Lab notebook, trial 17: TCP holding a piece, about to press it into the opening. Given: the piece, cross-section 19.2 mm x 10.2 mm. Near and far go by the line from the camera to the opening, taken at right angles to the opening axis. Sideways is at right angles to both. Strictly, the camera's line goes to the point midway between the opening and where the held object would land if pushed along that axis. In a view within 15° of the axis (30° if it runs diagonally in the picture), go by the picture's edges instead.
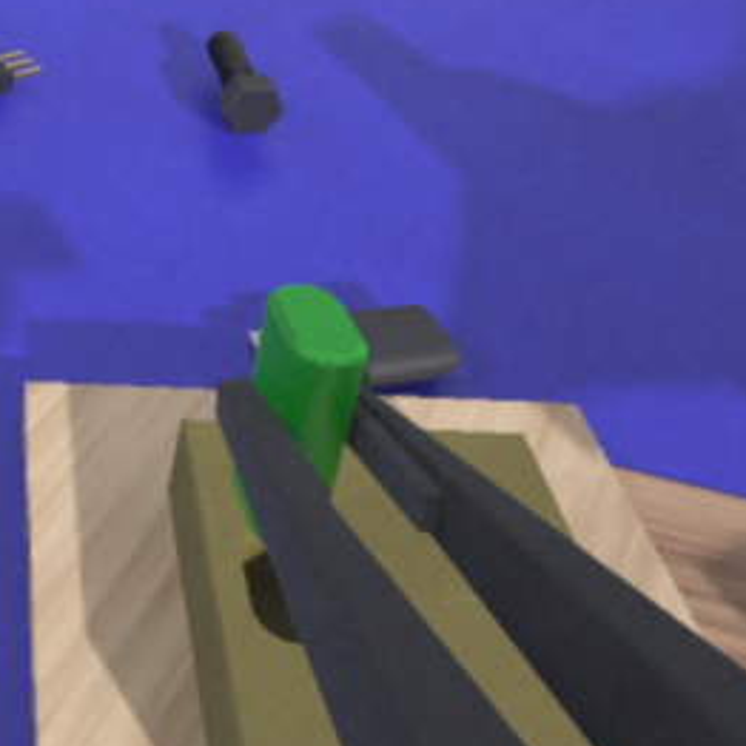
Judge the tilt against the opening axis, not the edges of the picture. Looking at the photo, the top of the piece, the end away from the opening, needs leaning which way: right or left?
right
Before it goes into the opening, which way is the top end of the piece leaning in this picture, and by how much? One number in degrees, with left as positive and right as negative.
3°
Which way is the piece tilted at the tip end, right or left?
Right
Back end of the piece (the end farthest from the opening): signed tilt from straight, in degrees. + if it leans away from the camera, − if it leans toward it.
10°
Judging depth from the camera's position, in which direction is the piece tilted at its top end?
Away from the camera's position
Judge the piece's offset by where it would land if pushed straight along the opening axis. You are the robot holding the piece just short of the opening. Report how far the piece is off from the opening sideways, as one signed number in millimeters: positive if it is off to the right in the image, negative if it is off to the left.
-4.5 mm
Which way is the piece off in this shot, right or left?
It's off to the left.
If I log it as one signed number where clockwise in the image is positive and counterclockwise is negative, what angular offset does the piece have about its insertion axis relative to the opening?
-3°
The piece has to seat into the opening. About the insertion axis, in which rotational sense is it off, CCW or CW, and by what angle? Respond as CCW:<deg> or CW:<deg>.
CCW:3
